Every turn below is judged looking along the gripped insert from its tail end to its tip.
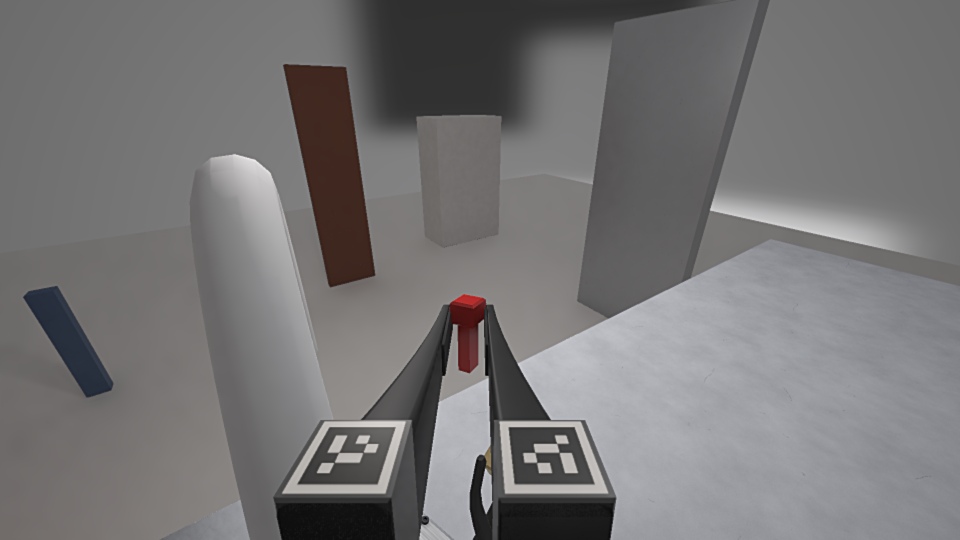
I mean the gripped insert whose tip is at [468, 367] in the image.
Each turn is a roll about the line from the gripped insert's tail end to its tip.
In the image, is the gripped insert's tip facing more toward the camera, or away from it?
away
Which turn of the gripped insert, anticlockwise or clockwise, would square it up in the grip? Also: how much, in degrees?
anticlockwise, 28 deg
